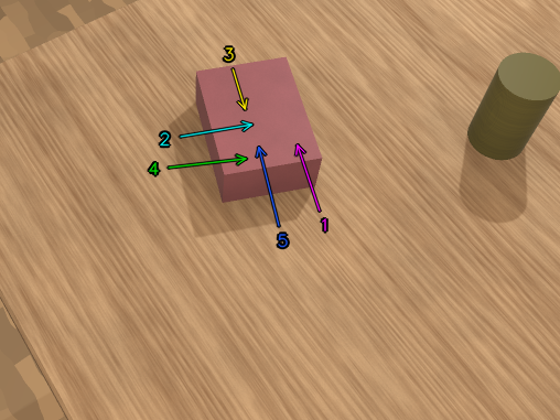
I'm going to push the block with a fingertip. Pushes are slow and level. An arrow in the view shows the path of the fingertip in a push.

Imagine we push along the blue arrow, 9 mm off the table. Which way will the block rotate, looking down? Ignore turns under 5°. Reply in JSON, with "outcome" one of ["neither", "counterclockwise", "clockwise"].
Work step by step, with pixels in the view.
The push goes from (278, 226) to (258, 147).
In the view, it goes mostly up.
The center of mass is at (254, 128). Projected to the push's height, it's at (254, 134).
The push's line passes through the center of mass.
Pushing up, through the center of mass, slides it with almost no turn.
Answer: {"outcome": "neither"}
